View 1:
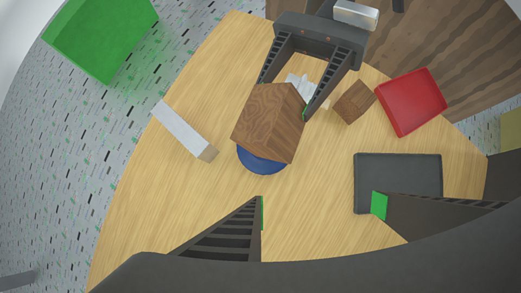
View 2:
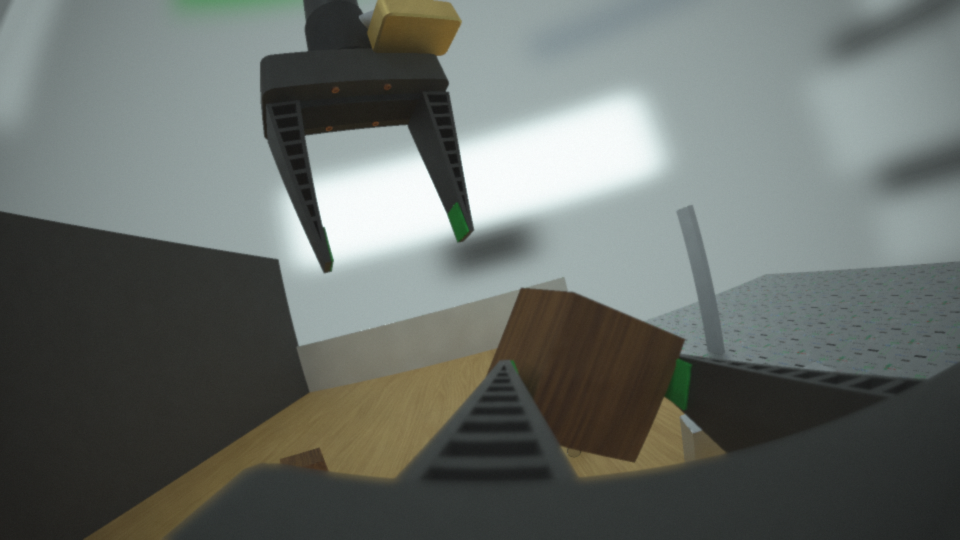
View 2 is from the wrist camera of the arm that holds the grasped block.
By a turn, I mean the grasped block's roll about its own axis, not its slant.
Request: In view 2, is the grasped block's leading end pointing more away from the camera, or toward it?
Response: Away

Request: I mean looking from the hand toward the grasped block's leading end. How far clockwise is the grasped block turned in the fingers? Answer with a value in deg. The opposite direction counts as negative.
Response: 22

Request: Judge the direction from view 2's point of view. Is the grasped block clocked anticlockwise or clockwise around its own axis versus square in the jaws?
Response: Clockwise

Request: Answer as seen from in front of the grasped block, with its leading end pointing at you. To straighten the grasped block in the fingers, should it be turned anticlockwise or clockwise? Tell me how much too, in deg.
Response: 22 deg clockwise

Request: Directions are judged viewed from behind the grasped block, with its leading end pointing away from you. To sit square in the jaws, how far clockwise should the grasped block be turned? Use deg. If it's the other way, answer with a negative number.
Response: -22
